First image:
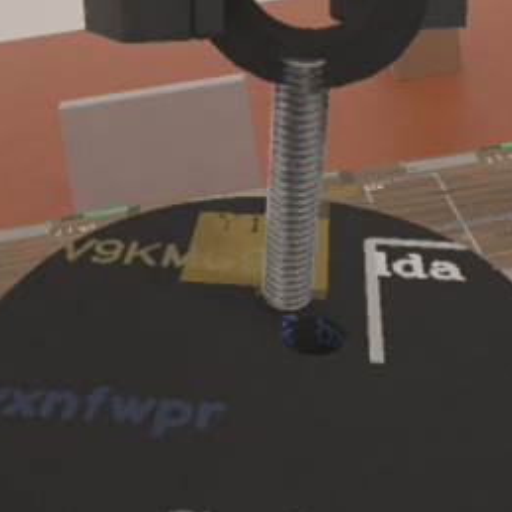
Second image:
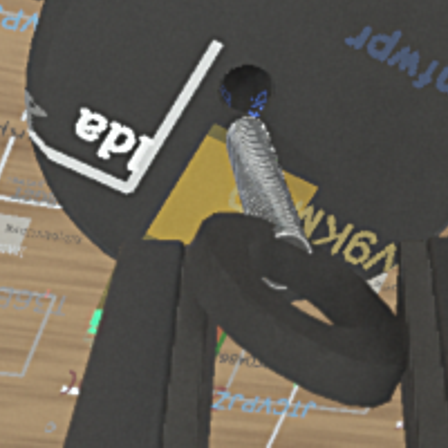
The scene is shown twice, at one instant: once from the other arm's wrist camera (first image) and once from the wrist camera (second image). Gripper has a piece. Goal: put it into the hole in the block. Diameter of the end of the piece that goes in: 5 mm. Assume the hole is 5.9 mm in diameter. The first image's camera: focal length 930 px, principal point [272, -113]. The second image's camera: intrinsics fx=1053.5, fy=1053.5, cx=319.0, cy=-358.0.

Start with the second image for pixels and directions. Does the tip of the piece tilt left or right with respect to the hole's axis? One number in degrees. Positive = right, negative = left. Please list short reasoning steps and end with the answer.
Tip at [246, 138]
30 mm back along its center line: [288, 271]
If it were straight, that would be at [255, 360]
The difference has a component of 36.8 px right
At about 11.63 px/mm, that's 36.8 / 11.63 = 3.2 mm
Its tail end leans asin(3.2 / 30) = 6° that way, so its tip points left
=> -6
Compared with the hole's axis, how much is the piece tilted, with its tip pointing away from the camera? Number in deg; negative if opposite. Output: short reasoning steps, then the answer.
Tip at [246, 138]
30 mm back along its center line: [288, 271]
If it were straight, that would be at [255, 360]
The difference has a component of 75.0 px towards the camera
At about 10.06 px/mm, that's 75.0 / 10.06 = 7.5 mm
Its tail end leans asin(7.5 / 30) = 14° that way, so its tip points away from the camera
=> 14
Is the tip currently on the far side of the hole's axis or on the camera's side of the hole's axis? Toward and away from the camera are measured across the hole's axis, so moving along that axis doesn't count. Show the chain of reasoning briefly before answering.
The second image: tip at [246, 138], hole at [246, 90]
The first image: tip at [287, 292], hole at [312, 332]
Let g be the gap along the axis, d the offset away from the second image's camera, and s the offset to the right in the second image
s ≈ -0.2 mm
In the second image it looks 5.0 mm out along the axis: 0.55 g + 0.84 d = 5.0
In the first image it looks 3.4 mm out along the axis: 0.83 g + 0.48 d - 0.29 s = 3.4
Solving: g = 0.9 mm, d = 5.3 mm
=> Far side
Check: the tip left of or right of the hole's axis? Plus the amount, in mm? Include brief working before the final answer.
Tip at [246, 138], hole at [246, 90]
Gap along the axis ≈ 1.0 mm
Pushed straight in, it lands at [246, 132]
Its miss has a component of 2.0 px left
Scale that way ≈ 8.76 px/mm
Offset = 2.0 / 8.76 = 0.2 mm
=> Left, 0.2 mm
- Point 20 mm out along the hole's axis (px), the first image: [319, 127]
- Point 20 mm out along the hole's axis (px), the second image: [251, 214]
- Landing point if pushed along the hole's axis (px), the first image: [286, 301]
